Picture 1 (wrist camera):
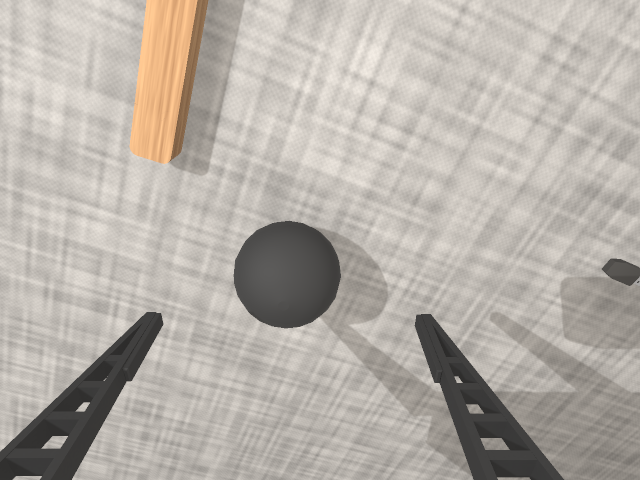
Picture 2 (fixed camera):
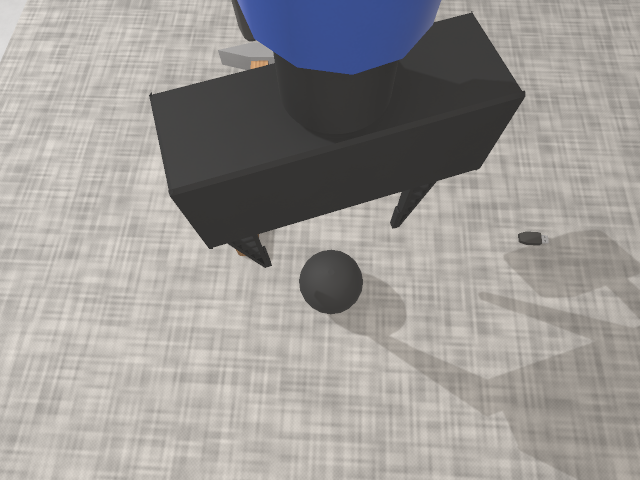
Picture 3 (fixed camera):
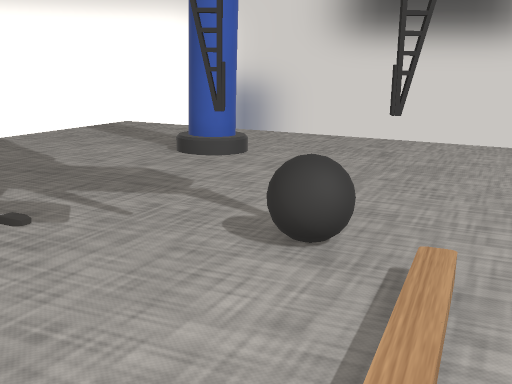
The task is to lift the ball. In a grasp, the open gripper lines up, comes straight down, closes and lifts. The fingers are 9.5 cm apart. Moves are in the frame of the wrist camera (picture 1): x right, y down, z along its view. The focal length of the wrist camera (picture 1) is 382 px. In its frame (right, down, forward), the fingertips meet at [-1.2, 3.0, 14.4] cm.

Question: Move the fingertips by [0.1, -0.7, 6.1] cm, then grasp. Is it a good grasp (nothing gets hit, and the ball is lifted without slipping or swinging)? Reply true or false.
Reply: true

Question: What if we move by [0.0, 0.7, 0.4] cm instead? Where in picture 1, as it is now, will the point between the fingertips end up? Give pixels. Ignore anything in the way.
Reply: [290, 335]

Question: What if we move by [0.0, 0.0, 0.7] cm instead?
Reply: [290, 316]

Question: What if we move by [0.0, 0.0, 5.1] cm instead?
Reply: [297, 298]

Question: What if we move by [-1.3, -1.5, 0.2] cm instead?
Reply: [255, 277]

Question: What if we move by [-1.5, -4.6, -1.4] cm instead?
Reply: [242, 192]

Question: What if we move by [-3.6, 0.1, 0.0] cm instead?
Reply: [194, 322]

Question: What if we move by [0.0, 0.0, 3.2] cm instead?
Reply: [295, 304]

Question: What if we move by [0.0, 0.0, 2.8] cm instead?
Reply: [294, 306]
